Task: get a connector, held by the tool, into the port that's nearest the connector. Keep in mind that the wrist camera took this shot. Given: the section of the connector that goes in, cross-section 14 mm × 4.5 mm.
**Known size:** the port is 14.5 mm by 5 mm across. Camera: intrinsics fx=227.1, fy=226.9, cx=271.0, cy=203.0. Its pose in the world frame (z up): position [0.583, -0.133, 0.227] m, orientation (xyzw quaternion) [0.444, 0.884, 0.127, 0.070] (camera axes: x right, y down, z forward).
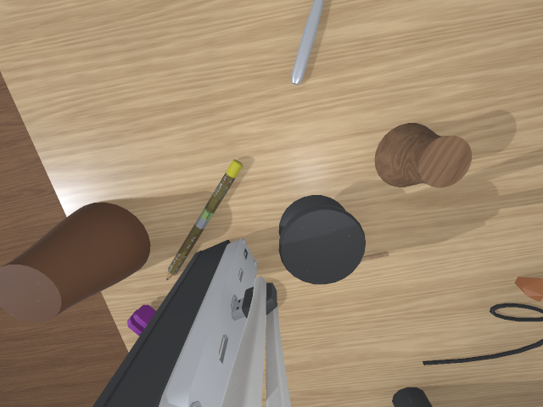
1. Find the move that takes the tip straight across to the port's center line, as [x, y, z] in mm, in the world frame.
[-0.7, -1.4, -4.3]
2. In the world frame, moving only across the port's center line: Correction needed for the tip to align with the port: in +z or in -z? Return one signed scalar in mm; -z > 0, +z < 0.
4
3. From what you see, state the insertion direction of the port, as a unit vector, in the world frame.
[0.88, -0.48, 0.00]
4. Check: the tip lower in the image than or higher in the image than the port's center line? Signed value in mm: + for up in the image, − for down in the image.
-4
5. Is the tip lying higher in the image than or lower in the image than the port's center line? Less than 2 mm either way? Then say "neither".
lower
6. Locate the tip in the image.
[234, 309]
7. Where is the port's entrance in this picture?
[233, 303]
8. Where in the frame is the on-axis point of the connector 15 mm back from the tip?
[255, 301]
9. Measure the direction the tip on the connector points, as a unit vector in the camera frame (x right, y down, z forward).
[-0.91, 0.40, 0.13]
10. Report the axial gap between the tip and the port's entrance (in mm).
0
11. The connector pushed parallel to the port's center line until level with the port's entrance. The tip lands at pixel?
[233, 309]
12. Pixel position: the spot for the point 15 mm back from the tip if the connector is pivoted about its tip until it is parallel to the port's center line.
[255, 301]
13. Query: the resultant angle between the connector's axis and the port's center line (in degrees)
0
